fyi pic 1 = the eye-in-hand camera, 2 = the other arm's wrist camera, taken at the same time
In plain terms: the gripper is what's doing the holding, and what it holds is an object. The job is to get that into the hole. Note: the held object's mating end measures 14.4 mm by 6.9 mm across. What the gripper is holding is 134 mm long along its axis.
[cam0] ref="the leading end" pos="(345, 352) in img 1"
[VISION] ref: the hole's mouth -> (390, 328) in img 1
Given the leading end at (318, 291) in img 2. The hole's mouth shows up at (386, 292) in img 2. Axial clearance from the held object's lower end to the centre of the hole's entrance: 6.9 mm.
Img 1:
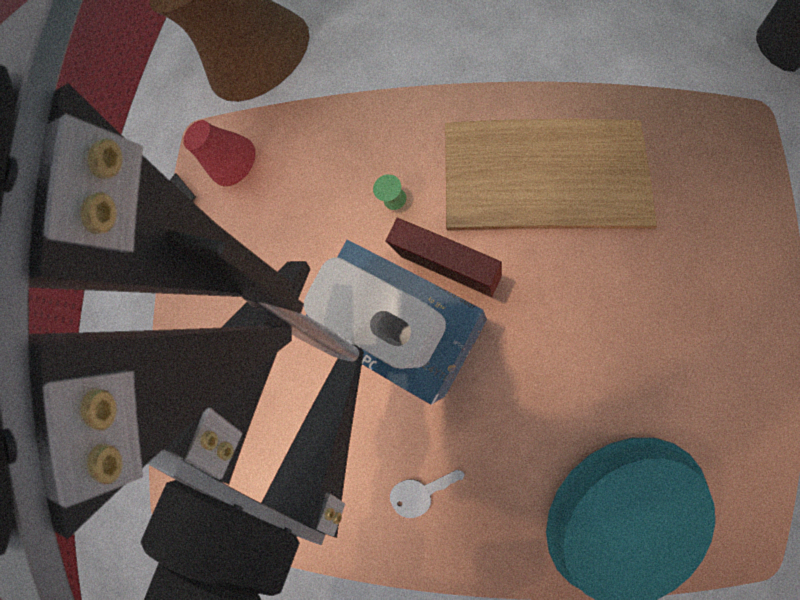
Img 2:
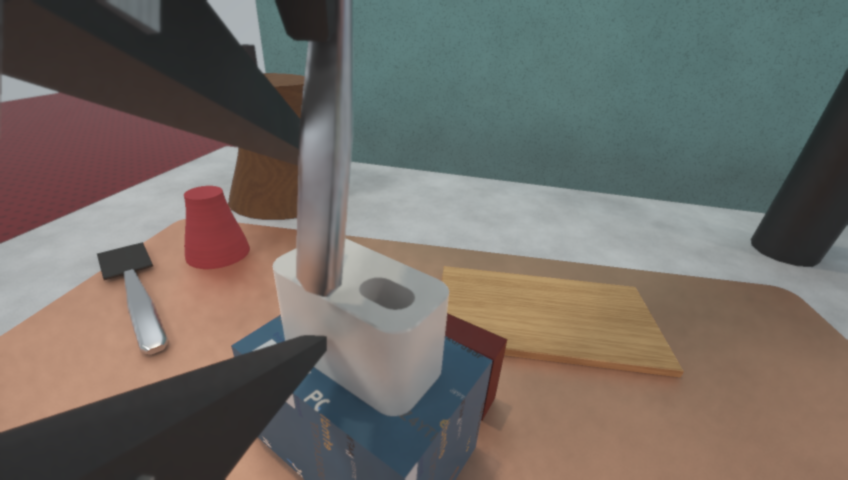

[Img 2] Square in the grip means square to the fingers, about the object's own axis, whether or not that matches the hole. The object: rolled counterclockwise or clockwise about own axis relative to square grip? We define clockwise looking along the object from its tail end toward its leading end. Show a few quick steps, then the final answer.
Across its leading end, its midline runs from (305, 286) to (330, 295)
Square in the fingers, that would run from (304, 288) to (332, 293)
So it's rolled about 14° clockwise
Final answer: Clockwise
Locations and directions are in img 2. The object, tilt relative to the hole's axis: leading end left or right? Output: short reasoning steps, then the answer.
Leading end at (318, 291)
50 mm back along its center line: (327, 119)
If it were straight, that would be at (300, 121)
The difference has a component of 25.2 px right
At about 4.25 px/mm, that's 25.2 / 4.25 = 5.9 mm
Its tail end leans asin(5.9 / 50) = 7° that way, so its leading end points left
Final answer: Left
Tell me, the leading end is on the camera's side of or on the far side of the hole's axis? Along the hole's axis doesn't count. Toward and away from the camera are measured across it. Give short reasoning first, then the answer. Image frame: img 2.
Img 2: leading end at (318, 291), hole at (386, 292)
Img 1: leading end at (345, 352), hole at (390, 328)
Let g be the gap along the axis, d the offset away from img 2's camera, and s the offset to the right in img 2
s ≈ -21.1 mm
In img 2 it looks 0.7 mm out along the axis: 0.79 g + 0.61 d + 0.06 s = 0.7
In img 1 it looks 16.2 mm across the axis (down is positive): -0.84 d - 0.54 s = 16.2
Solving: g = 6.9 mm, d = -5.7 mm
Final answer: Camera's side
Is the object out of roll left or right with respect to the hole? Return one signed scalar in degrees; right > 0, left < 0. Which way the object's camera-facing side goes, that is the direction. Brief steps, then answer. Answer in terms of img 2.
Across its leading end, its midline runs from (305, 286) to (330, 295)
Matched to the hole, that would run from (308, 285) to (328, 296)
So it's rolled about 15° right
Final answer: 15
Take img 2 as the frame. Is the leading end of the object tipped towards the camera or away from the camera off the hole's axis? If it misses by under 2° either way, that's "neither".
Towards
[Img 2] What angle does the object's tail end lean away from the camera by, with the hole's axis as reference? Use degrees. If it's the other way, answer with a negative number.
6
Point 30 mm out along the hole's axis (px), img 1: (370, 322)
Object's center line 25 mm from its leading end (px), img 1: (329, 343)
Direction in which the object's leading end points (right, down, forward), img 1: [0.14, 0.26, 0.95]
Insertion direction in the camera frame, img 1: [0.23, 0.13, 0.96]
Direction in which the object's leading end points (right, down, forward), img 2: [-0.15, 0.91, 0.39]
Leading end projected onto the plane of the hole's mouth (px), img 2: (320, 308)
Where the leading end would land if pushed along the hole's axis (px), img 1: (350, 353)
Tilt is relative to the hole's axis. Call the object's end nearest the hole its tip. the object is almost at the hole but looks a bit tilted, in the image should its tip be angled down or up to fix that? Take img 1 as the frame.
its tip should be angled up.
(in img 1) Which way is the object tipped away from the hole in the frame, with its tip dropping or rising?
dropping
